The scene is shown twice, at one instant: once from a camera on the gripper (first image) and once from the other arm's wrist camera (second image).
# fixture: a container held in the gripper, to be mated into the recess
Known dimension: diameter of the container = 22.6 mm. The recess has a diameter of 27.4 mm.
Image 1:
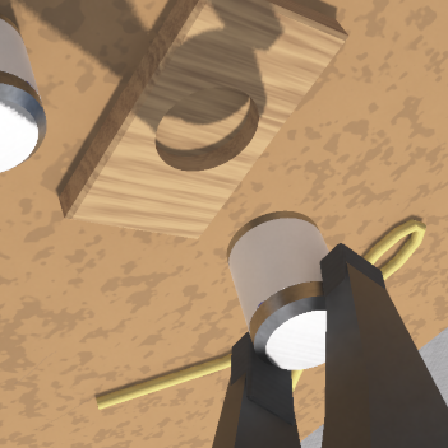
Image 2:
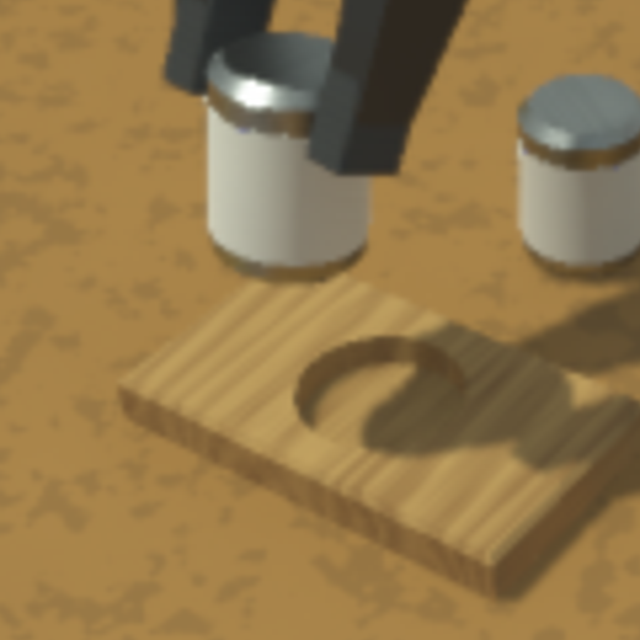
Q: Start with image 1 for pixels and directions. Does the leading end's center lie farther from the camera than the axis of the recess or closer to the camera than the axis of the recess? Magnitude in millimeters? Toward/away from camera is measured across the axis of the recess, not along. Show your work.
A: Image 1: leading end at (271, 241), recess at (208, 130)
Image 2: leading end at (289, 252), recess at (381, 390)
Let g be the gap along the axis, d the offset away from image 1's camera, and s the offset to the right in image 1
s ≈ 1.4 mm
In image 1 it looks 29.9 mm out along the axis: 0.71 g + 0.7 d = 29.9
In image 2 it looks -11.0 mm across the axis (right is positive): -0.98 d + 0.18 s = -11.0
Solving: g = 30.8 mm, d = 11.5 mm
So: 11.5 mm farther

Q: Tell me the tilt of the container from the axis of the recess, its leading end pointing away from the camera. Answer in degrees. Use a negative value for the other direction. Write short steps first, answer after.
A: If it were straight, the container would be seen about 55° from end-on
It's seen about 47° from end-on
Its tail end leans 55 - 47 = 8° closer to the camera, so its leading end points farther from the camera
So: 8

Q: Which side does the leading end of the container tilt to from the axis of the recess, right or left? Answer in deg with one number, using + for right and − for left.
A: 5
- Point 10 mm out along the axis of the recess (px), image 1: (221, 157)
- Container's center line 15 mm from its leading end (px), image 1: (289, 288)
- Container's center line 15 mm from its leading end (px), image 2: (290, 159)
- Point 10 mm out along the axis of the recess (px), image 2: (375, 341)
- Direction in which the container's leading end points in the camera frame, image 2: [-0.11, 0.80, 0.59]
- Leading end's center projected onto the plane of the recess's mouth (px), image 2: (312, 412)
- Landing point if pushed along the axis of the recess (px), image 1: (227, 155)
